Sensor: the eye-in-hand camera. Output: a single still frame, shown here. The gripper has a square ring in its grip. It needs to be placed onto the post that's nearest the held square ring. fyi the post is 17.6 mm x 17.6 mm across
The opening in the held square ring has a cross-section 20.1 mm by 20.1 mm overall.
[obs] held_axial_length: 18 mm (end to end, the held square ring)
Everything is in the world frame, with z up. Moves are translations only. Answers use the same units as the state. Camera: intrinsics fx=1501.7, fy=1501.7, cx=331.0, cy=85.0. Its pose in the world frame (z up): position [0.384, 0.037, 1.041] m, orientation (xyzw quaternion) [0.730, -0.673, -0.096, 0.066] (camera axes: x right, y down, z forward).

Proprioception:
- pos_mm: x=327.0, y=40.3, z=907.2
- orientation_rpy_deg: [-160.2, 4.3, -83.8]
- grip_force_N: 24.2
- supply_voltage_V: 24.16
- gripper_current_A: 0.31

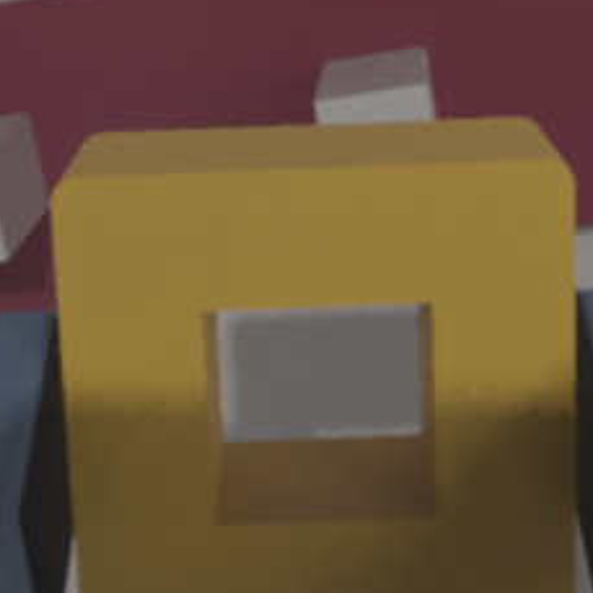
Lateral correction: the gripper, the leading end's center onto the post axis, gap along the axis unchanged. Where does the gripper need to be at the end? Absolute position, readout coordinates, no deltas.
x=324.2, y=35.7, z=907.2
